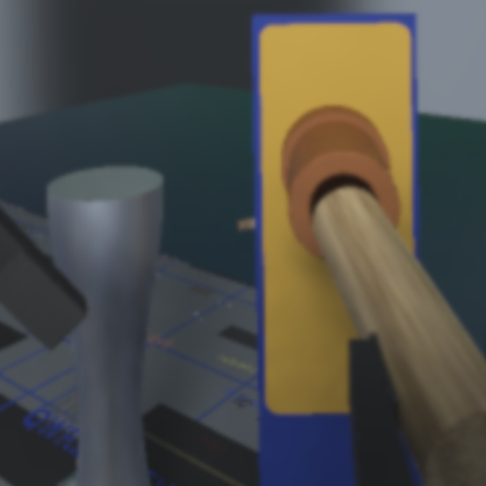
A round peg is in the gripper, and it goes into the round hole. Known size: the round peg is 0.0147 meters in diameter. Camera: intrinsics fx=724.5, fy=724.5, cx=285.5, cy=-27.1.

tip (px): [347, 221]
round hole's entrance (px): [344, 208]
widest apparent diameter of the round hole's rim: 68 px
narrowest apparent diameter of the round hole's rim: 67 px
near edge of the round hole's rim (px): [337, 175]
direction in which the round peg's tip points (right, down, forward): [-0.17, -0.11, 0.98]
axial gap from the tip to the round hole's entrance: 8.2 mm
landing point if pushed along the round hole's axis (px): [344, 208]

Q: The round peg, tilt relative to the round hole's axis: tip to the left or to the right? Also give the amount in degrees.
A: left, 9 degrees

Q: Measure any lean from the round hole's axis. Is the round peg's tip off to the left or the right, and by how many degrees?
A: The left, 9°

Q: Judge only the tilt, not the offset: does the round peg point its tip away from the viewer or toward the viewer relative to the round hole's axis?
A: toward

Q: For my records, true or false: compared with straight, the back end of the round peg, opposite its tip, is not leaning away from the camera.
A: False
